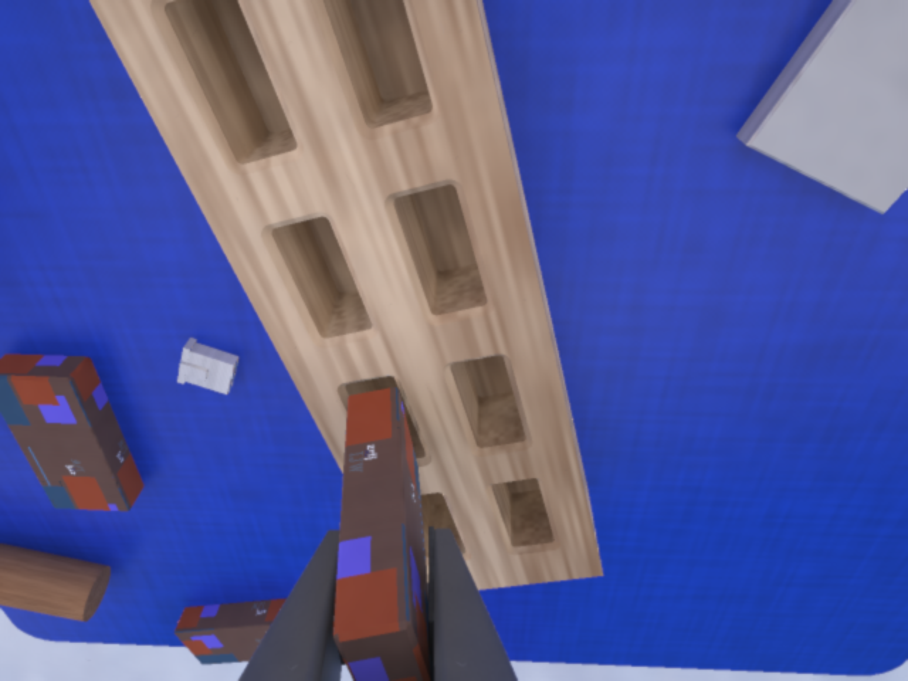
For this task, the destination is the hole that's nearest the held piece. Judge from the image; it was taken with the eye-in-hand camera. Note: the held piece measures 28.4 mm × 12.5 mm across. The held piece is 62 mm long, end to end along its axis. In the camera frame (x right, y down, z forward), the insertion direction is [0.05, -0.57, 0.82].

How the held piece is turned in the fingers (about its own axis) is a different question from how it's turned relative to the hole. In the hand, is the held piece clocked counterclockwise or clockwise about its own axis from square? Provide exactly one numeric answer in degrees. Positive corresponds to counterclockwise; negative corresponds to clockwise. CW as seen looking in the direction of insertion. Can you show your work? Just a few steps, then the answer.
Across its leading end, its midline runs from (364, 436) to (405, 428)
Square in the fingers, that would run from (363, 433) to (405, 431)
So it's rolled about 9° counterclockwise
So: 9
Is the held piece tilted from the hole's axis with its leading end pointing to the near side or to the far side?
Far side
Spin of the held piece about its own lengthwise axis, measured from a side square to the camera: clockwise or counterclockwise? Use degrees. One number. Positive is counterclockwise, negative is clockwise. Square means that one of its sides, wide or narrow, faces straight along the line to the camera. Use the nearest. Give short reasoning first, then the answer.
Across its leading end, its midline runs from (364, 436) to (405, 428)
Square to the camera, that would run from (363, 433) to (405, 431)
So it's rolled about 11° counterclockwise
So: 11
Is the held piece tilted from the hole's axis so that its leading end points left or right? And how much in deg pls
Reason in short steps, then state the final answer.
Leading end at (384, 432)
50 mm back along its center line: (388, 613)
If it were straight, that would be at (348, 620)
The difference has a component of 37.7 px right
At about 5.4 px/mm, that's 37.7 / 5.4 = 7.0 mm
Its tail end leans asin(7.0 / 50) = 8° that way, so its leading end points left
So: Left, 8 deg
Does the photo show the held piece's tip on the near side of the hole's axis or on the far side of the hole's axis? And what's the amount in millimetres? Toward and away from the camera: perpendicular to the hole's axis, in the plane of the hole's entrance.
Near side, 0.2 mm
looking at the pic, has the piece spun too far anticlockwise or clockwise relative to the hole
clockwise
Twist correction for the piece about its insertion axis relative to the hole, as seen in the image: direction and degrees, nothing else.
counterclockwise 7°
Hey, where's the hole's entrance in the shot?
(386, 426)
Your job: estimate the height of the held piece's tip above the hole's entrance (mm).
2.4 mm
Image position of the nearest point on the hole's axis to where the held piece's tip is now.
(385, 433)
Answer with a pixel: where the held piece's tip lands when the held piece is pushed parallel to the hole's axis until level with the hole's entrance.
(385, 425)
